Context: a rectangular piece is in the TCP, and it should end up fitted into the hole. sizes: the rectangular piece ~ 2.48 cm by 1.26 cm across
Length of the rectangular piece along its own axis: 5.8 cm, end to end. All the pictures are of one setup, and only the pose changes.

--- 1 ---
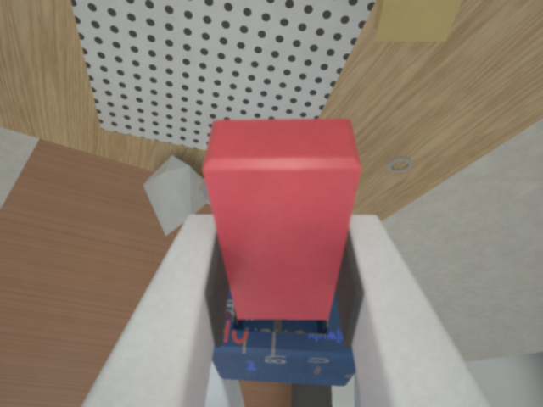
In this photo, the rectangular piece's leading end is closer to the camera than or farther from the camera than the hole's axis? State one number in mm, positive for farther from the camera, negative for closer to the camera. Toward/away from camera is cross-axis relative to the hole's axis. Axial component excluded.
-2.4
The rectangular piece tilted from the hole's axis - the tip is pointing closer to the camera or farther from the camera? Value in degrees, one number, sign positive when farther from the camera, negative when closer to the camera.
-3
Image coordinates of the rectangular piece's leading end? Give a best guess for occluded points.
(282, 299)
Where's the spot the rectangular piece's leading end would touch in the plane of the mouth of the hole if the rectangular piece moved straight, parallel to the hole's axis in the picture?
(281, 312)

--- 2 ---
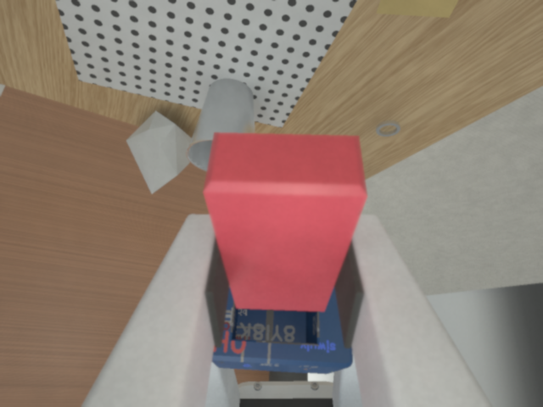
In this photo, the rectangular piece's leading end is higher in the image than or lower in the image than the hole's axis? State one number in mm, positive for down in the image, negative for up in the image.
-3.6
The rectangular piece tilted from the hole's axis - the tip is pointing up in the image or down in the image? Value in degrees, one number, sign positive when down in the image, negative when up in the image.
+5
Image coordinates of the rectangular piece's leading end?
(280, 289)
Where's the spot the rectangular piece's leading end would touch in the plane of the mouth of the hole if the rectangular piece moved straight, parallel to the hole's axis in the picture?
(276, 305)
